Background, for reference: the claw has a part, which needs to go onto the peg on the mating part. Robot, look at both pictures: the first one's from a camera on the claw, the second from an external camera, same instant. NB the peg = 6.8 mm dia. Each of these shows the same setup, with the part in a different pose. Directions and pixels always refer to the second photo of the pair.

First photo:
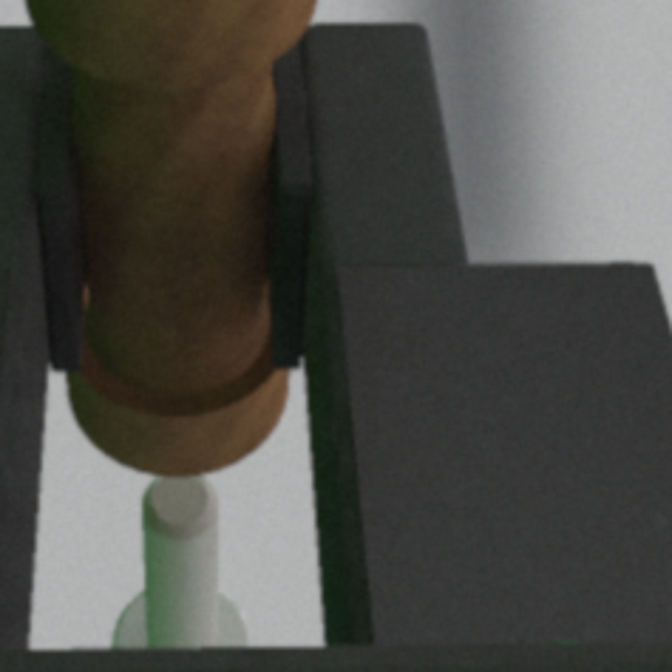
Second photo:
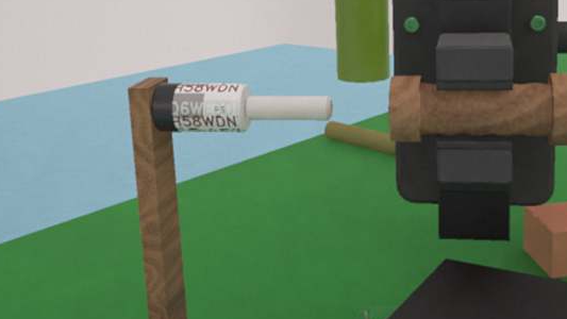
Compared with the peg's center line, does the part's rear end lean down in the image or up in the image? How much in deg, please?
0 deg

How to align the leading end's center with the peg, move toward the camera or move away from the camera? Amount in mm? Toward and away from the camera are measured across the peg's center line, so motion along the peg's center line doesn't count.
0 mm

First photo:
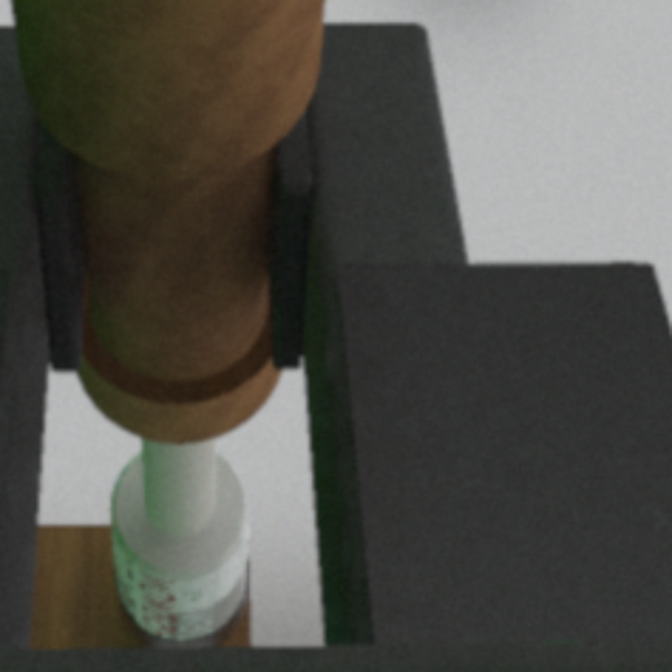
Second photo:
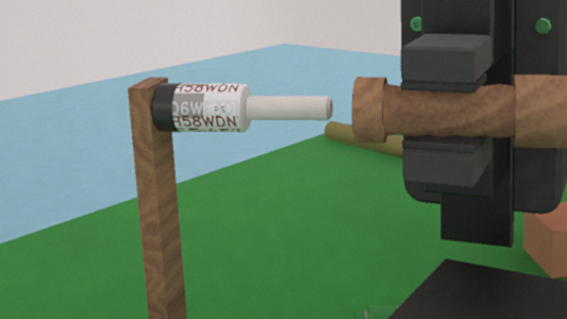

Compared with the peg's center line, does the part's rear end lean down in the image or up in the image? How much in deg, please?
0 deg

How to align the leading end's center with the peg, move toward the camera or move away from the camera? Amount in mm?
away, 2 mm

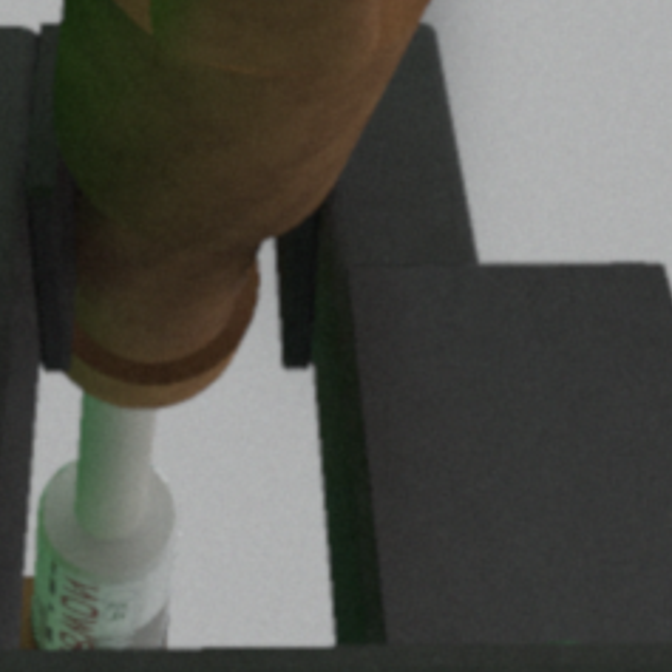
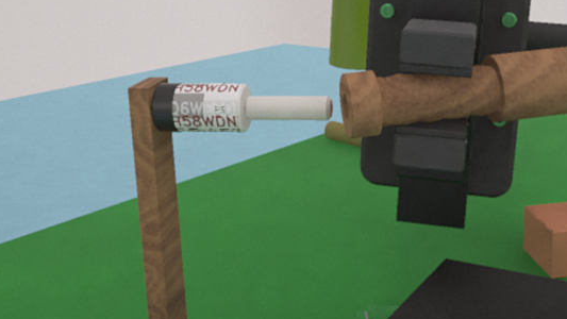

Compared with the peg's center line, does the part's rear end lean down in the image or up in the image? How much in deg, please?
up, 7 deg

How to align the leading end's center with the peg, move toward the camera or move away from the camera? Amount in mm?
away, 3 mm

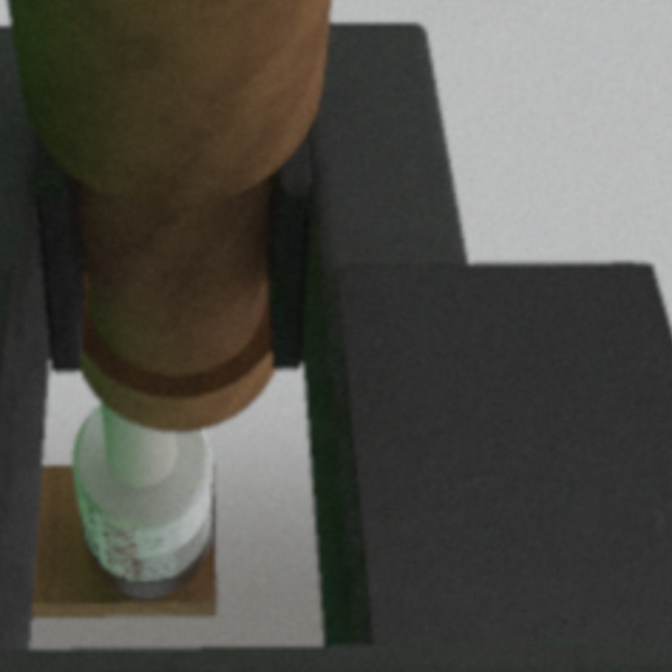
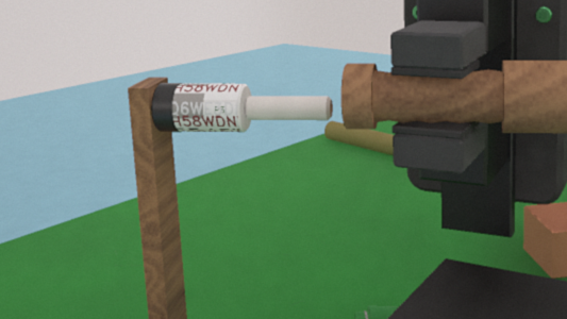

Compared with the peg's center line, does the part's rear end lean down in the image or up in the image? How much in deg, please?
0 deg

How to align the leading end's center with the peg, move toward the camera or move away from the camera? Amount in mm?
away, 2 mm

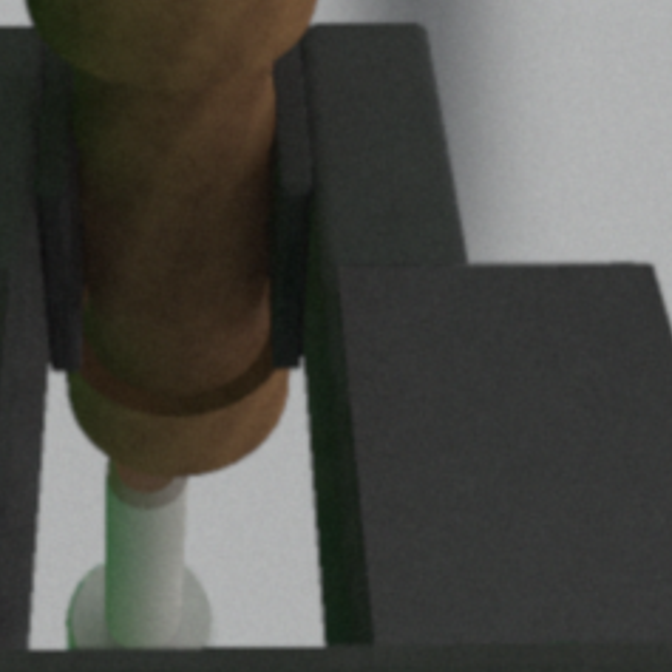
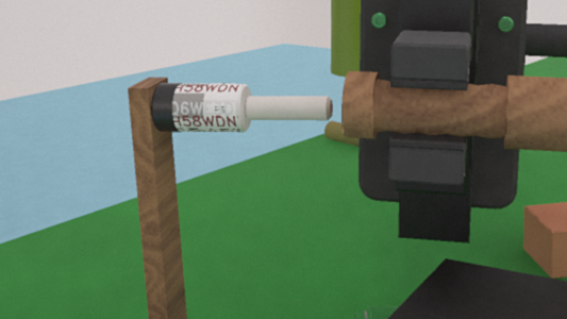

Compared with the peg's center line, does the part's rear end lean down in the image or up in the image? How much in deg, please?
down, 3 deg

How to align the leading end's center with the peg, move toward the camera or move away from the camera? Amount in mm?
away, 5 mm

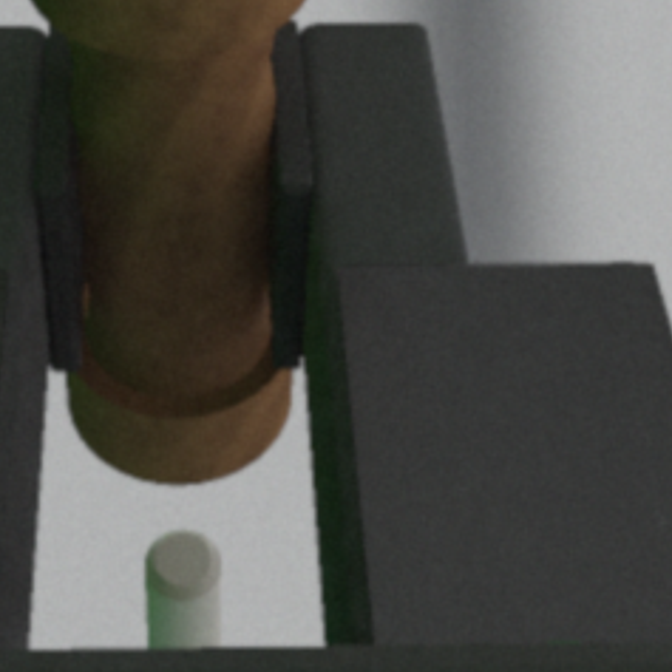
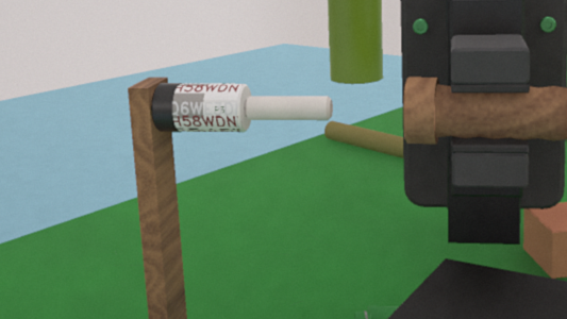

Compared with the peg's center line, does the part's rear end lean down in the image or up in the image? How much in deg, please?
down, 1 deg

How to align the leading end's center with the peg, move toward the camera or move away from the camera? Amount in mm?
away, 1 mm
